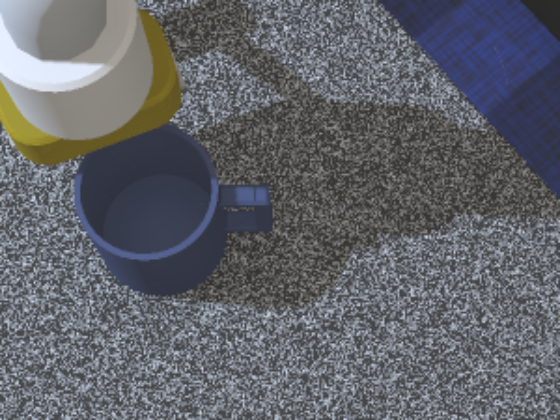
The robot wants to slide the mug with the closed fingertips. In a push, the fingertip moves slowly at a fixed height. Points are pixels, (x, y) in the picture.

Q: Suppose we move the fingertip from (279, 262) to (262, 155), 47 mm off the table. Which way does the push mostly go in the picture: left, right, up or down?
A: up

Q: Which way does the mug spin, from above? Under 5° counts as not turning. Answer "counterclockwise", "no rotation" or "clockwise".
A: counterclockwise
